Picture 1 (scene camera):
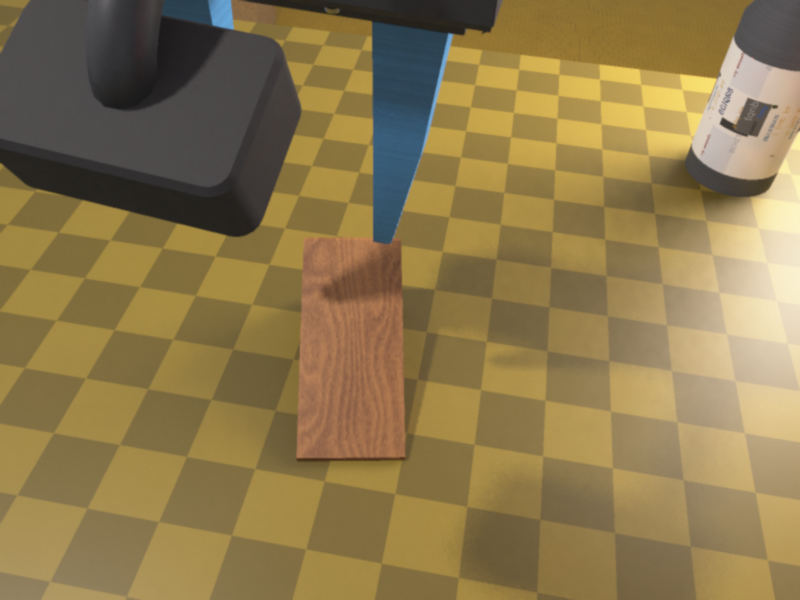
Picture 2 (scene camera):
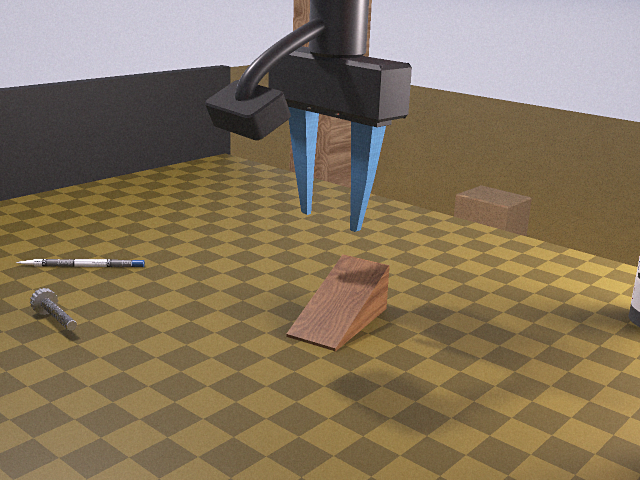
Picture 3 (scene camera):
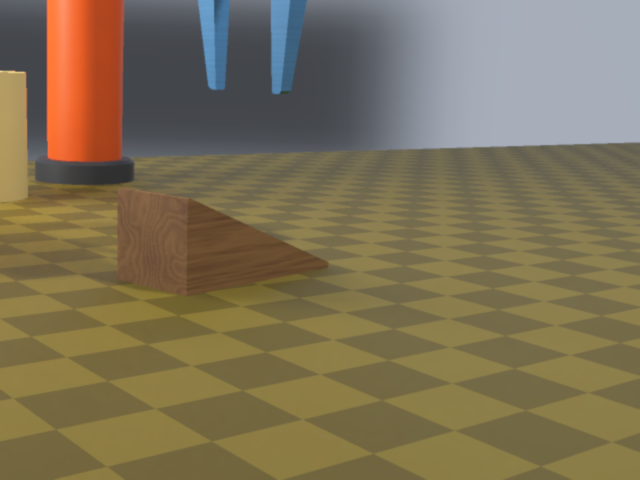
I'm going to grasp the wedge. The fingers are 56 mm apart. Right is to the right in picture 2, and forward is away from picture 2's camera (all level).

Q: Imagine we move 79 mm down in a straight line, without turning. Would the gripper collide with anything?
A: Yes
